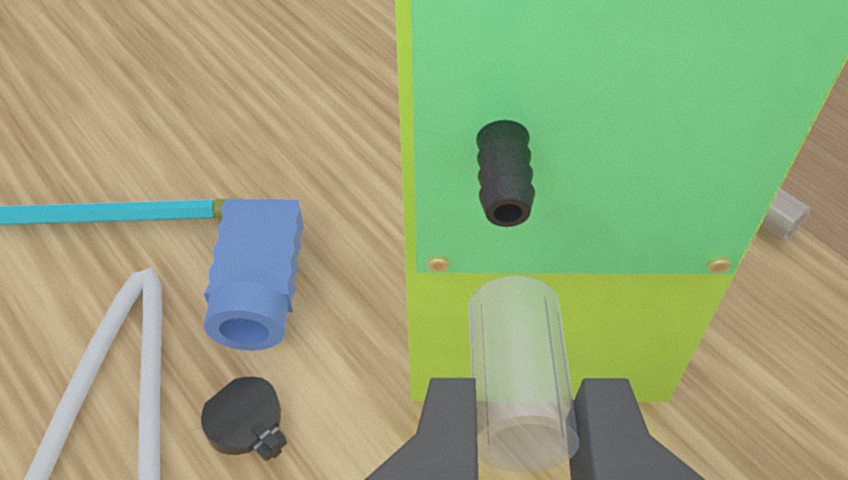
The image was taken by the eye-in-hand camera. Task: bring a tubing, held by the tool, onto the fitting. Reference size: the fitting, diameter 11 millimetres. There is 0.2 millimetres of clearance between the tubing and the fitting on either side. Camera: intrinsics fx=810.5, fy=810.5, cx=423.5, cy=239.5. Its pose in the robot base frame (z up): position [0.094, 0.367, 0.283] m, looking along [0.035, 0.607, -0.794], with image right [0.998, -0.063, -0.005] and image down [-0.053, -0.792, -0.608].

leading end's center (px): x=513, y=305
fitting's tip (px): x=508, y=213
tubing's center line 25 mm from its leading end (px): x=524, y=428
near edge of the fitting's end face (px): x=507, y=198
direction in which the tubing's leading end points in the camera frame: [0.01, -0.69, 0.72]
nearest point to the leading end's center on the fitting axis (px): x=514, y=305
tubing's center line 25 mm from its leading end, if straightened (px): x=523, y=440
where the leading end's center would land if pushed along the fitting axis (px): x=507, y=213

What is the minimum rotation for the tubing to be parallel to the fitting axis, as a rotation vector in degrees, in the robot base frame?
[9, -1, 0]

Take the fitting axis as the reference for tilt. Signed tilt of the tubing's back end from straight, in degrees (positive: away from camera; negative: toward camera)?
-9°

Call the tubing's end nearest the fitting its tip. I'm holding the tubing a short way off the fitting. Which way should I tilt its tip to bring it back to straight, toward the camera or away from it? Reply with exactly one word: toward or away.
toward

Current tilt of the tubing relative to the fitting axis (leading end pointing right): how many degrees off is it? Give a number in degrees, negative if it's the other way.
-1

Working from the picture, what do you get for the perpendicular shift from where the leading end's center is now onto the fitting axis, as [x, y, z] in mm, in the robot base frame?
[0.2, 0.0, 0.0]
